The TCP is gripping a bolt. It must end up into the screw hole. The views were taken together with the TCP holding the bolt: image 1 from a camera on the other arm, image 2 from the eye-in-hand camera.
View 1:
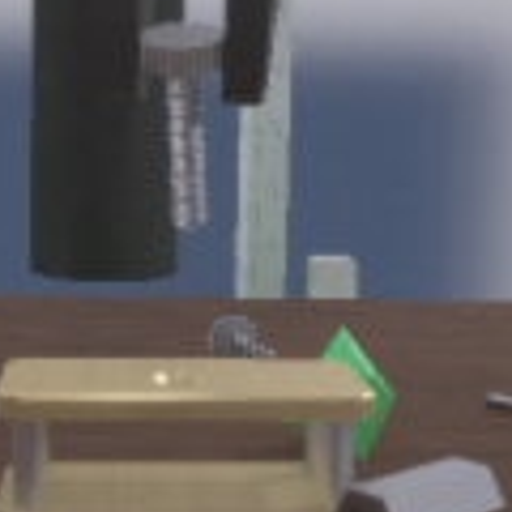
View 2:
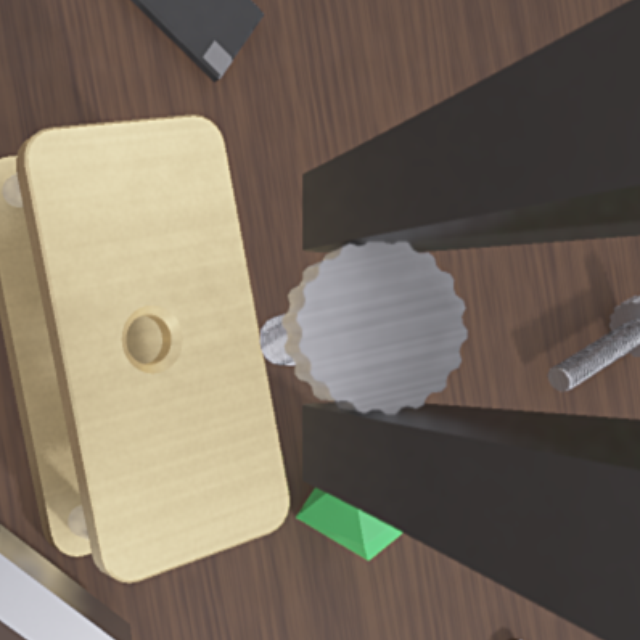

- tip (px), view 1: (190, 223)
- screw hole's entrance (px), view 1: (179, 378)
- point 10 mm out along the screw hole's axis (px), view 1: (180, 322)
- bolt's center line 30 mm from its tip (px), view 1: (183, 61)
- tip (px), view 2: (282, 340)
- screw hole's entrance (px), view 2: (152, 339)
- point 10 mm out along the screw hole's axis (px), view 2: (186, 337)
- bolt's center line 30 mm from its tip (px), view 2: (365, 328)
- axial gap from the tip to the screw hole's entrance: 27 mm
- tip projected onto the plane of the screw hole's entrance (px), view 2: (175, 345)
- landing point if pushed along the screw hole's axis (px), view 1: (187, 374)
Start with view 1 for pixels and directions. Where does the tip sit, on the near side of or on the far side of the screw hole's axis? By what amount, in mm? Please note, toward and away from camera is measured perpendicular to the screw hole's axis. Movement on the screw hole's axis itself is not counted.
far side, 4 mm
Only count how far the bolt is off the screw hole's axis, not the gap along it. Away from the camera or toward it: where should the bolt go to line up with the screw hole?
Toward it
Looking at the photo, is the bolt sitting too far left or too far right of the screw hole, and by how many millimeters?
Too far right, 1 mm
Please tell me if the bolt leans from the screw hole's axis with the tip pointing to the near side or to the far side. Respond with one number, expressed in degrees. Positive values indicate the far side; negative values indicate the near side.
+21
